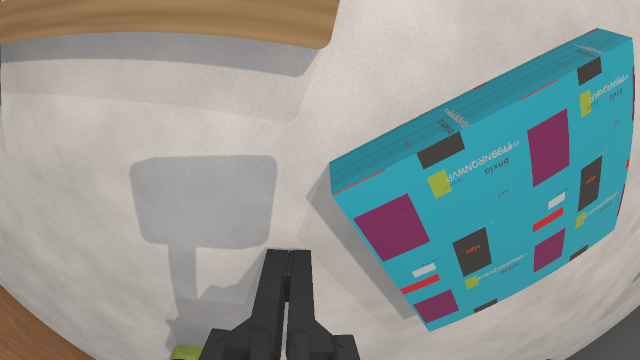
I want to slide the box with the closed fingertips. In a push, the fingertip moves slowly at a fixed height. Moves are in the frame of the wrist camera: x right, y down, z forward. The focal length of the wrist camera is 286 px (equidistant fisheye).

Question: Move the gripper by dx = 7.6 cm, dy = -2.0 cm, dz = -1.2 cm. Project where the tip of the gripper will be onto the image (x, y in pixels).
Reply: (453, 224)

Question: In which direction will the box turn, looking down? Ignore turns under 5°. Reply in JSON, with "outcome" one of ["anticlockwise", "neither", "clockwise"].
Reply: {"outcome": "neither"}

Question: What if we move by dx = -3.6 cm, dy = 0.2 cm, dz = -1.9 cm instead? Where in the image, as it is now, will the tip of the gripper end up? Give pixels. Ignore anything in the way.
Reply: (206, 277)
